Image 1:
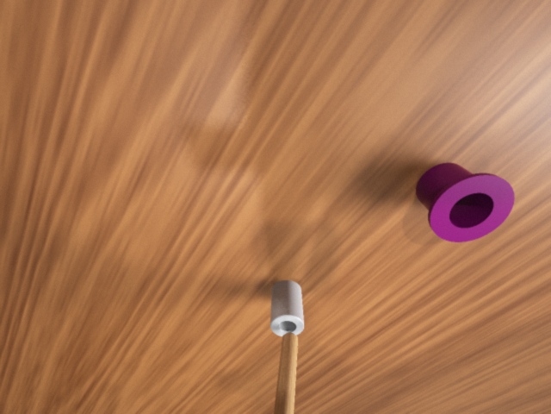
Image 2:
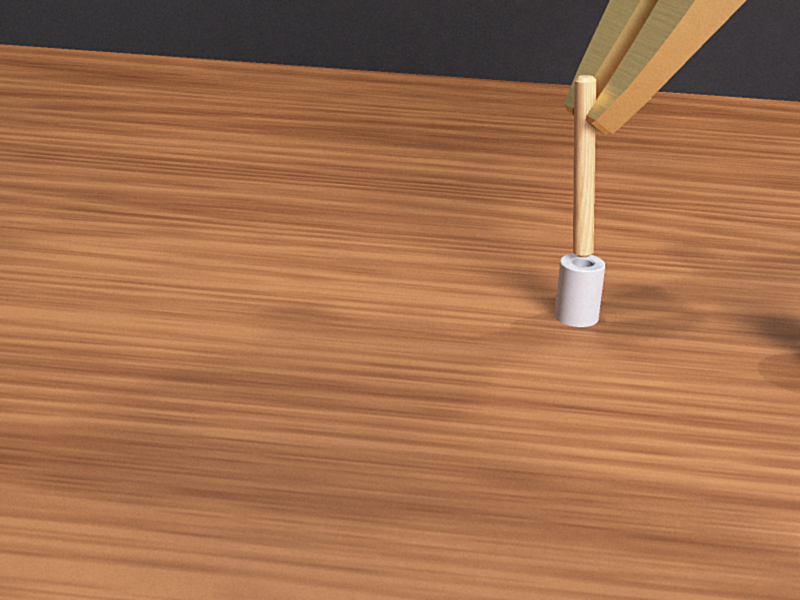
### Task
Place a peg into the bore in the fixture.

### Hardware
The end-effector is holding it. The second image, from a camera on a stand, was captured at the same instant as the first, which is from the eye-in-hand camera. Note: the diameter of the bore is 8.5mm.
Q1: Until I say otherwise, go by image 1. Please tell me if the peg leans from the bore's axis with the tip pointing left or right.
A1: right
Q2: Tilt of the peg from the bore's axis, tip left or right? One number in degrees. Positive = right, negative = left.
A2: +6
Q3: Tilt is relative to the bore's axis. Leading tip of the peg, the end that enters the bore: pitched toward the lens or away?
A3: Toward the lens
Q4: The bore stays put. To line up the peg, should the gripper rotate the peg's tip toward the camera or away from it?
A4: Rotate the tip 2° away from the camera.
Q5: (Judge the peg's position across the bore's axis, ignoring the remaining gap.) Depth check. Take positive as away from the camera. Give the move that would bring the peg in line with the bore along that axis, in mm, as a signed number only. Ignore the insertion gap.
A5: -1.6
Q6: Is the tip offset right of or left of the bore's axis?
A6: right
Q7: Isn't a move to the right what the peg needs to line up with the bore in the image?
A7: No
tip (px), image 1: [290, 335]
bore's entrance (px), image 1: [287, 326]
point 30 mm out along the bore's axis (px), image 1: [288, 391]
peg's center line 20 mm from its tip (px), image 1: [286, 377]
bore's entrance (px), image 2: [582, 261]
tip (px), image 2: [583, 255]
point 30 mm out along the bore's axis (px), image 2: [591, 189]
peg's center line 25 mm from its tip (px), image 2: [583, 193]
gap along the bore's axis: 3.7 mm
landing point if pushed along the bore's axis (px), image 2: [582, 264]
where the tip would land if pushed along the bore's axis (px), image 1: [290, 328]
